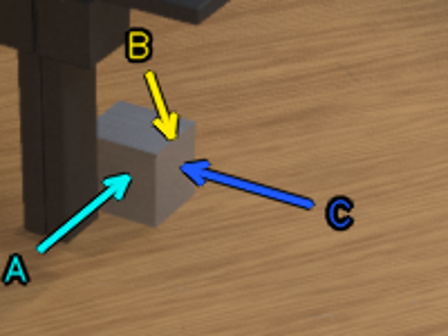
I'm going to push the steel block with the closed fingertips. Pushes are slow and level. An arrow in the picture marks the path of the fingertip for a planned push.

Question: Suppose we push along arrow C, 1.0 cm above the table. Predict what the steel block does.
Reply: It slides, and turns counterclockwise by about 10° (seen from above).

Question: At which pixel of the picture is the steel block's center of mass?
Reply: (137, 163)

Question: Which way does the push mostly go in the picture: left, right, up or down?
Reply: left
